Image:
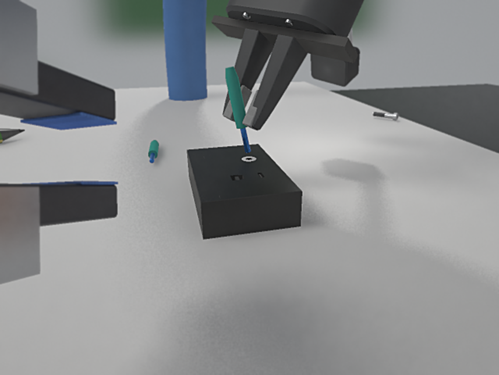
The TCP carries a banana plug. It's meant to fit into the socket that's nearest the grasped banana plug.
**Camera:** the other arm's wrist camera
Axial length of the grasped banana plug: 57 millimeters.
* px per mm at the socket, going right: 1.4
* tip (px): (248, 152)
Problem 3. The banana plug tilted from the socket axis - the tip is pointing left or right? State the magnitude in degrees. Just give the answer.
11° right
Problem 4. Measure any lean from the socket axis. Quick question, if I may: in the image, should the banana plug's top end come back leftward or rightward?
It should come back 11° rightward.
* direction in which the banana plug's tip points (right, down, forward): [0.21, 0.91, 0.36]
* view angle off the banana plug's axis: 73°
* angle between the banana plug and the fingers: 40°
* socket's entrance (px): (248, 158)
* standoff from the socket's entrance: 4.5 mm
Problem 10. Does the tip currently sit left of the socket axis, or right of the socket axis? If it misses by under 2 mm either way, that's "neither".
neither
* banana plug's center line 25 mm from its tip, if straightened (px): (247, 116)
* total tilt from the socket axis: 11°
